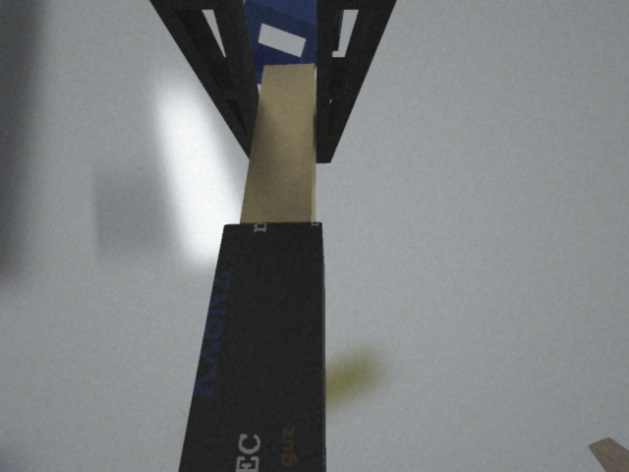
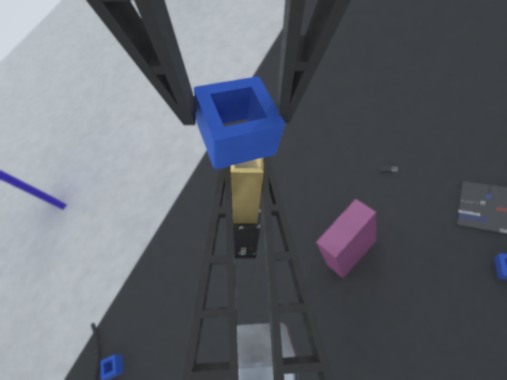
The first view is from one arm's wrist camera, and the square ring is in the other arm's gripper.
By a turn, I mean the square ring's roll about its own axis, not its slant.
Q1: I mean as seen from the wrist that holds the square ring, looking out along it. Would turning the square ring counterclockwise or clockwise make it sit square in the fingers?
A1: Clockwise
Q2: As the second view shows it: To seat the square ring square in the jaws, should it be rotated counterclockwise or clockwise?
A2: Clockwise
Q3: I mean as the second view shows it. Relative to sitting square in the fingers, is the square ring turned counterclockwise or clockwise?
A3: Counterclockwise
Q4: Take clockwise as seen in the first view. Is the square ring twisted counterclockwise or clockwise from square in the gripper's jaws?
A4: Clockwise
